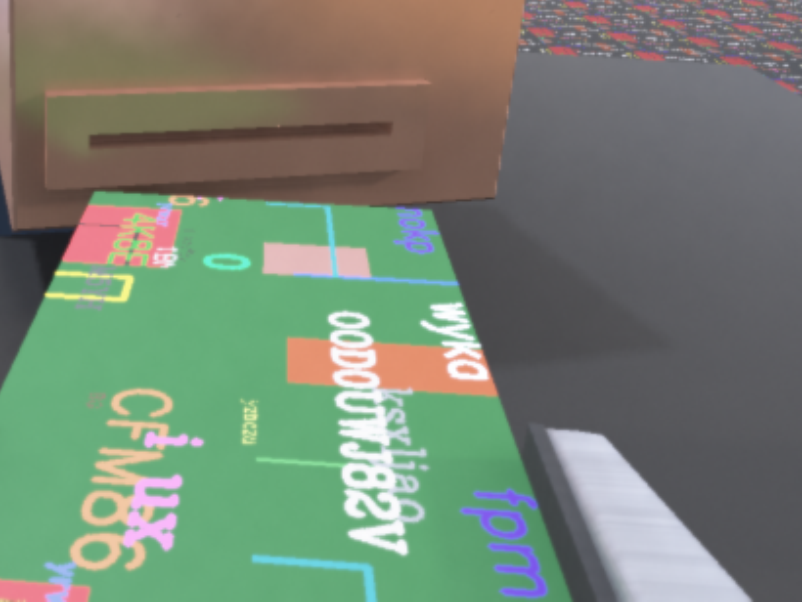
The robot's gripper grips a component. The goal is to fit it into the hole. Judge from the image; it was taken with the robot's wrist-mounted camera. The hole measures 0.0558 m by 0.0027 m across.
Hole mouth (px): (246, 135)
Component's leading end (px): (261, 202)
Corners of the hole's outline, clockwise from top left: (88, 134), (392, 121), (391, 135), (88, 149)
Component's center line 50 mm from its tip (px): (252, 374)
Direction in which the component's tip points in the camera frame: [0.08, -0.32, 0.94]
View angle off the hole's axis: 26°
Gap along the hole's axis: 17 mm
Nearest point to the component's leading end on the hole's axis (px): (278, 170)
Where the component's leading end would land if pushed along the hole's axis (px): (230, 164)

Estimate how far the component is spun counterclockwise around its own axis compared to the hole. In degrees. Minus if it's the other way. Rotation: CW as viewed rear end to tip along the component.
1

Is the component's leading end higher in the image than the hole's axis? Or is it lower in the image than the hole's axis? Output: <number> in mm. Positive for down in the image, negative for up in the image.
5

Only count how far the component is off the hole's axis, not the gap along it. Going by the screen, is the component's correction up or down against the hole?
The correction is up on the screen.

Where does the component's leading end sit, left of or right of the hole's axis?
Left

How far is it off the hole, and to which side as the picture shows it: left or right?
3 mm to the left

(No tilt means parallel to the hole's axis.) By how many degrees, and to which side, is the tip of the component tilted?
19° to the right

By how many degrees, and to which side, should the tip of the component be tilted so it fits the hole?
19° to the left
